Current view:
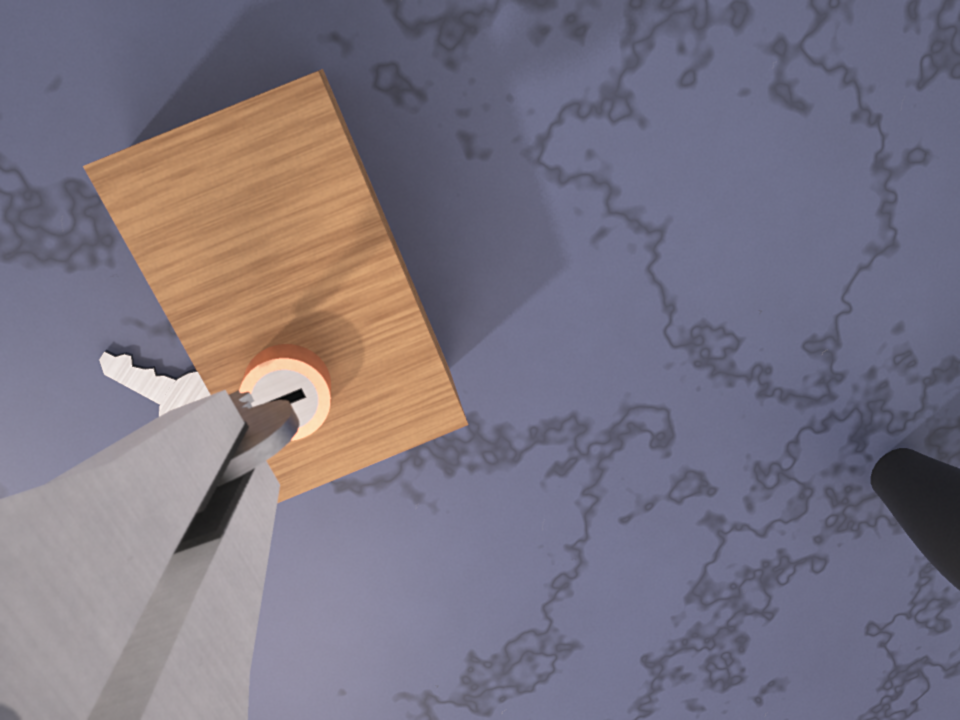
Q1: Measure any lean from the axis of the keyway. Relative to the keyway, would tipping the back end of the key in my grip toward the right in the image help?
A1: No

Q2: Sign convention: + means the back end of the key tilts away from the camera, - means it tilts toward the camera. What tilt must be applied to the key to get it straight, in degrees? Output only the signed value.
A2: +8

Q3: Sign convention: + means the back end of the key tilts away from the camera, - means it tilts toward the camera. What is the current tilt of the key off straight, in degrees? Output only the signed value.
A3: -8

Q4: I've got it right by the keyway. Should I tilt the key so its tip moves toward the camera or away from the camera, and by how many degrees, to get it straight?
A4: Tip toward the camera, 8°

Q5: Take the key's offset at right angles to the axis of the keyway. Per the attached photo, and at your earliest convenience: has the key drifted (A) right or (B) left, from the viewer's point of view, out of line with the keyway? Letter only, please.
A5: B

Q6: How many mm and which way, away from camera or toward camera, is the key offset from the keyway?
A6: 1 mm toward the camera.
